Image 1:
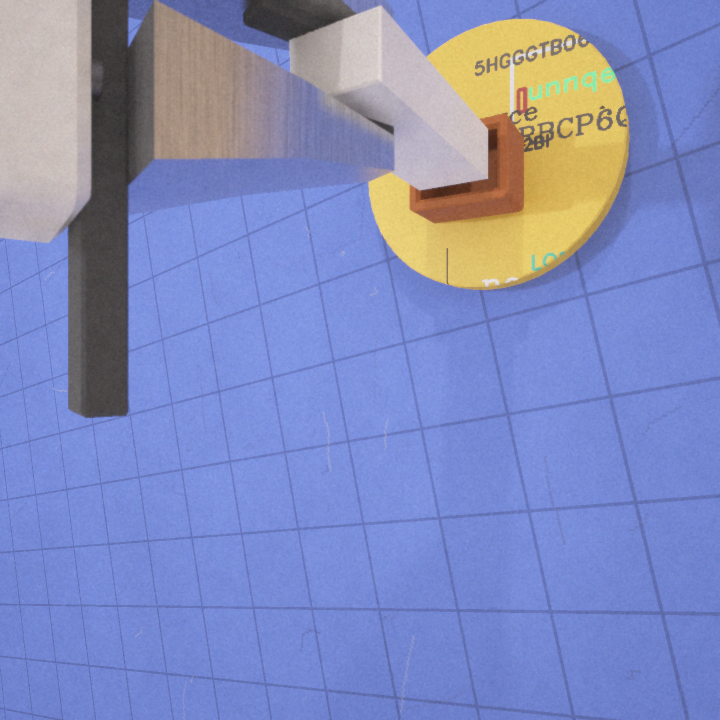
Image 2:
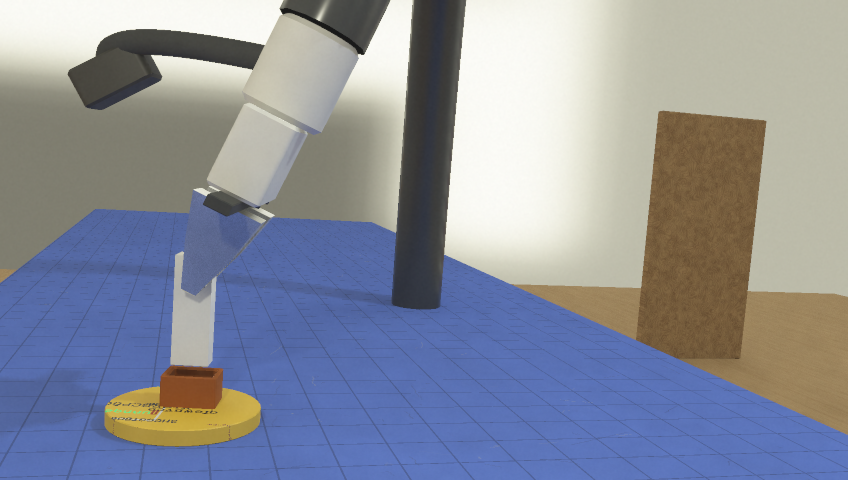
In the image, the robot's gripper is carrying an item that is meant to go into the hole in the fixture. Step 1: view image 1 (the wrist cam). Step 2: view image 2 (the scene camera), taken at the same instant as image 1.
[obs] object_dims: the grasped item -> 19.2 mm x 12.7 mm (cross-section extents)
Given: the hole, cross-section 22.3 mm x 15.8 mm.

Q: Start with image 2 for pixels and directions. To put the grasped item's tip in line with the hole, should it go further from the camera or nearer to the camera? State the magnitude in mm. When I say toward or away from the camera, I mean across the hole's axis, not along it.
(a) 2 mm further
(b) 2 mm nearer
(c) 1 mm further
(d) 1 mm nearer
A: d
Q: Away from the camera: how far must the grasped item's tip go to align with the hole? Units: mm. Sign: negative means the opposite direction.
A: -1
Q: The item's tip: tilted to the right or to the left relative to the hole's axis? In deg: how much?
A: 0°
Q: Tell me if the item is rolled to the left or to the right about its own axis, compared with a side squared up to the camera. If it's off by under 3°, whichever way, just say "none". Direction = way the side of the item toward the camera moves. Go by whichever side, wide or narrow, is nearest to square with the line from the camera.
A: left
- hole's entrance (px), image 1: (456, 164)
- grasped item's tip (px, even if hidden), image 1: (453, 161)
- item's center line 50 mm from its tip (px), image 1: (356, 79)
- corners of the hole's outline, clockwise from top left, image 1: (418, 143), (496, 126), (496, 186), (418, 199)
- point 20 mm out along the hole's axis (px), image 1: (426, 139)
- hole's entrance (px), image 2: (192, 372)
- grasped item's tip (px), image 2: (191, 363)
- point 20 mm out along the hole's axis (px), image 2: (194, 334)
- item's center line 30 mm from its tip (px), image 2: (194, 307)
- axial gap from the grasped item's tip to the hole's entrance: 4 mm
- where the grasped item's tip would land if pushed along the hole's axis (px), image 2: (191, 371)
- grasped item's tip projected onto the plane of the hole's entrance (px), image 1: (459, 166)
